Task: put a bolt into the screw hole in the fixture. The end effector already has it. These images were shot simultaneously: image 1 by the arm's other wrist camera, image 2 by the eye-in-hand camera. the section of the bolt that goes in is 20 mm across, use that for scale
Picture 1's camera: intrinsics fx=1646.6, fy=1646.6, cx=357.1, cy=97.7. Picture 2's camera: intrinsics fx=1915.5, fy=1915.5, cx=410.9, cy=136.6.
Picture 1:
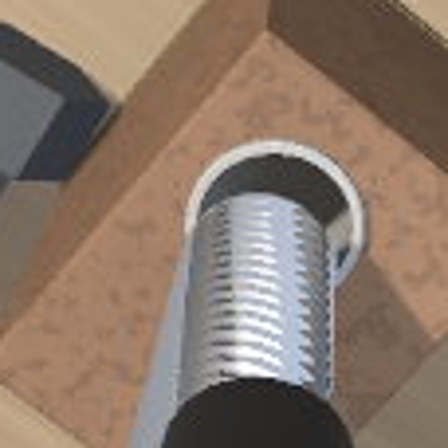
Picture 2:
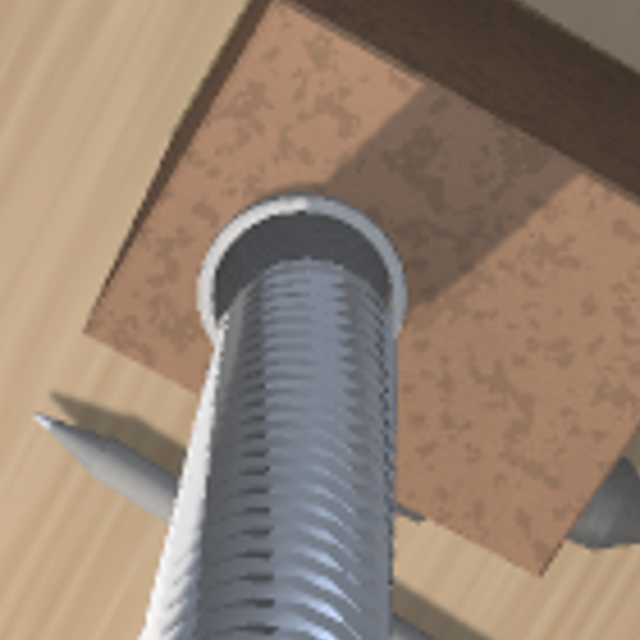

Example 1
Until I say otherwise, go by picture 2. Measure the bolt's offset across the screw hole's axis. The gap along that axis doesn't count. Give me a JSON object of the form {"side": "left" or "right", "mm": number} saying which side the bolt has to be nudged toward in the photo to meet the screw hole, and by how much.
{"side": "left", "mm": 1.5}
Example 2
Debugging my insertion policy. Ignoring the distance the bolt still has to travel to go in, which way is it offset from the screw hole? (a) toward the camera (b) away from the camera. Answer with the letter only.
b
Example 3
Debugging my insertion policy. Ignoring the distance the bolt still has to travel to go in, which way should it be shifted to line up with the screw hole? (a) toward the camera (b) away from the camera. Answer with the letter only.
a
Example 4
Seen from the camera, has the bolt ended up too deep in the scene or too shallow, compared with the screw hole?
Too deep
